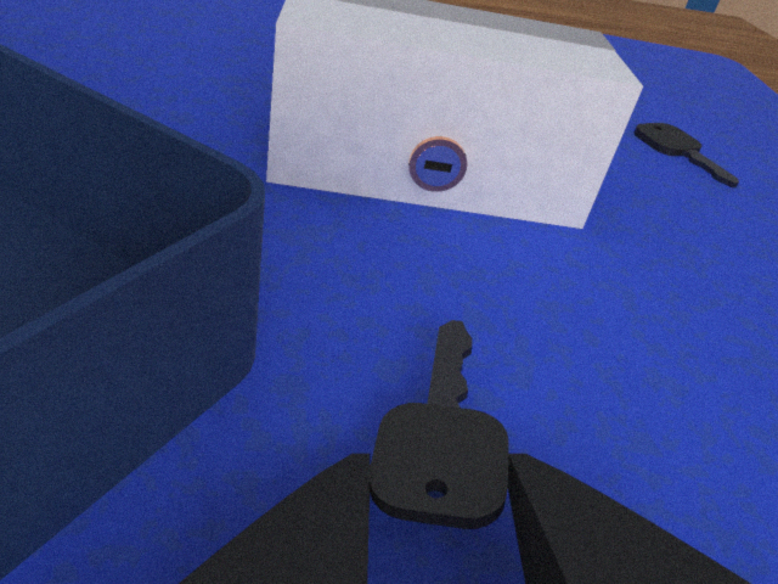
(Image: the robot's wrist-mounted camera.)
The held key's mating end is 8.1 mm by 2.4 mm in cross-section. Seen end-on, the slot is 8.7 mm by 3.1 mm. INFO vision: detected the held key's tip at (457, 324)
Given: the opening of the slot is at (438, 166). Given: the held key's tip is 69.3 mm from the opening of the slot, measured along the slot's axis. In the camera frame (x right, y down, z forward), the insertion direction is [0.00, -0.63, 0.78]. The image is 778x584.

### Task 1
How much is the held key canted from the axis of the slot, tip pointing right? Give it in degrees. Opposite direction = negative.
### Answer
9

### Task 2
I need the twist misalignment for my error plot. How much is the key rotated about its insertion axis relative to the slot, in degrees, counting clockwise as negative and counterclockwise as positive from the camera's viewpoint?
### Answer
10°

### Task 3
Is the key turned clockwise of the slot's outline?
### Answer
No.

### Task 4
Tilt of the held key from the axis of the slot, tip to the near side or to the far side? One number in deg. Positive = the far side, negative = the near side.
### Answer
3

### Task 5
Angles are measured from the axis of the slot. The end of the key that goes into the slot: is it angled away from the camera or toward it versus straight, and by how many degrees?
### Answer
Away from the camera, 3°

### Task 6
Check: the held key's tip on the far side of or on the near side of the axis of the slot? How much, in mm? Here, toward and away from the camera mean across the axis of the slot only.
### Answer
far side, 5.1 mm

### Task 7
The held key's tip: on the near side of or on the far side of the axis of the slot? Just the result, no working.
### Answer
far side
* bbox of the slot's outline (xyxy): [423, 159, 452, 172]
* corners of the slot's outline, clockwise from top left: (425, 159), (452, 164), (450, 172), (423, 168)
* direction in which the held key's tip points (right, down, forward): [0.16, -0.60, 0.78]
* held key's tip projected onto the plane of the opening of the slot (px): (438, 180)
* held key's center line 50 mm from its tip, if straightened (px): (481, 510)
